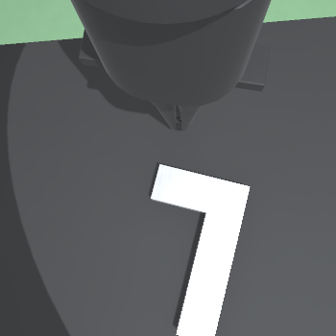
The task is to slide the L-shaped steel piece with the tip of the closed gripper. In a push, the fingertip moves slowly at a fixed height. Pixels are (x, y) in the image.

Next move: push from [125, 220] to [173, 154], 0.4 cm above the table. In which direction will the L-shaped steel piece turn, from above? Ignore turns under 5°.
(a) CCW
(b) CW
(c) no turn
b
